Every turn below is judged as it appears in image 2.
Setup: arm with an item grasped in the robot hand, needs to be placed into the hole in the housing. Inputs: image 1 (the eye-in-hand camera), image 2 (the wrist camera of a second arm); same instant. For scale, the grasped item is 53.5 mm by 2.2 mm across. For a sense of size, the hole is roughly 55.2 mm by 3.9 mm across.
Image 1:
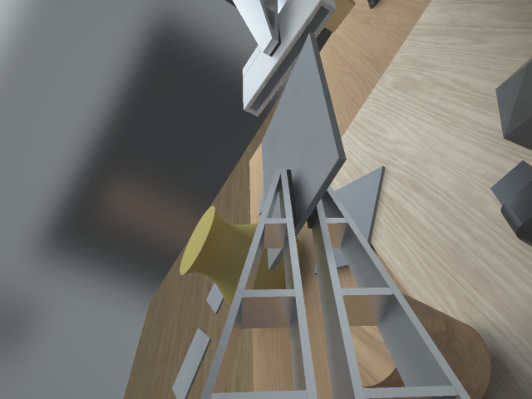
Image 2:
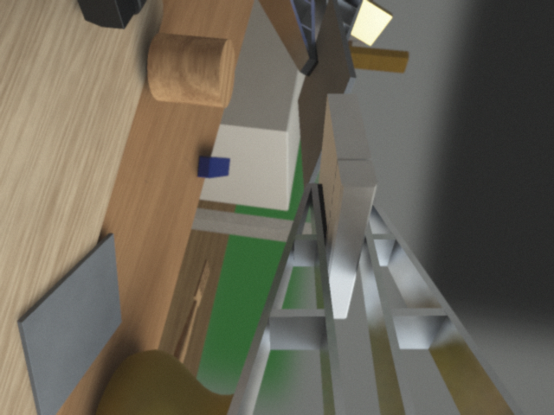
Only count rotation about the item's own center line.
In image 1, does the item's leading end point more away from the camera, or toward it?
away
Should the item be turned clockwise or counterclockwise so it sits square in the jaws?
clockwise
